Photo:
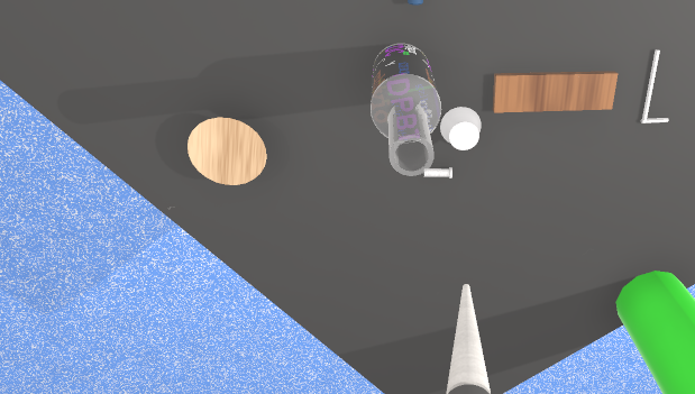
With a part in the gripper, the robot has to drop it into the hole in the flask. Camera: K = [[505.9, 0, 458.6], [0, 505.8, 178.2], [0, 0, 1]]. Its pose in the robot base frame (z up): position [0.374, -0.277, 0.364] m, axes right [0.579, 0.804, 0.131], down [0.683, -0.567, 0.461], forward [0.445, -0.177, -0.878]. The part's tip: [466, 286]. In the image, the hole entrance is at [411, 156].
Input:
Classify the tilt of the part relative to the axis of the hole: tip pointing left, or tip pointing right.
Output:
Right

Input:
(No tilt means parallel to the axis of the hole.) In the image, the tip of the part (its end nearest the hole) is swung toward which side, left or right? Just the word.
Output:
right

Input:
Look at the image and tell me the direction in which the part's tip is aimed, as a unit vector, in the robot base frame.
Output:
[0.12, 0.08, -0.99]

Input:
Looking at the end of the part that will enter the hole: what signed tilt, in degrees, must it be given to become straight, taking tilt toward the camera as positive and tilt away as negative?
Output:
4°

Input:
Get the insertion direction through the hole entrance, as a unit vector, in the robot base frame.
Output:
[0.00, 0.00, -1.00]

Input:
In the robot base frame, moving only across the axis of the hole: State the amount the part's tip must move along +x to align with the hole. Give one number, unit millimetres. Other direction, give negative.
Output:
-18

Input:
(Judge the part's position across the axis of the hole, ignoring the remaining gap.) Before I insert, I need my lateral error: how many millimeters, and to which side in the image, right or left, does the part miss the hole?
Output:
13 mm, right

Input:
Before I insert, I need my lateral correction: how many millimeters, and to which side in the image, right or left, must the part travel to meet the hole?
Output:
13 mm, left

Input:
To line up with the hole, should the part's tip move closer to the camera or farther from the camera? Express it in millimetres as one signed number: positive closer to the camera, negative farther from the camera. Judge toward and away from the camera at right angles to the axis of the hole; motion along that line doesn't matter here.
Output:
14

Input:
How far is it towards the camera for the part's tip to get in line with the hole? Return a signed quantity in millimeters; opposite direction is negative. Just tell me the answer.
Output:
14

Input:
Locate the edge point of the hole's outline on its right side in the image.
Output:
[428, 153]

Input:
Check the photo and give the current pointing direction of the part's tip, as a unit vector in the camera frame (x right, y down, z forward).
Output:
[0.00, -0.42, 0.91]

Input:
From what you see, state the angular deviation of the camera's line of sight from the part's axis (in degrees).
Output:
37

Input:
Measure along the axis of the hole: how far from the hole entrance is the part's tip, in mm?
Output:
83 mm

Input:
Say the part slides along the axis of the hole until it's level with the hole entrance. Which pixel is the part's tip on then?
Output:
[441, 177]

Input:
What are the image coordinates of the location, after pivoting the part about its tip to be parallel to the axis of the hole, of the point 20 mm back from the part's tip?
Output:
[475, 328]

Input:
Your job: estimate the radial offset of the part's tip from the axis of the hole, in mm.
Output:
19
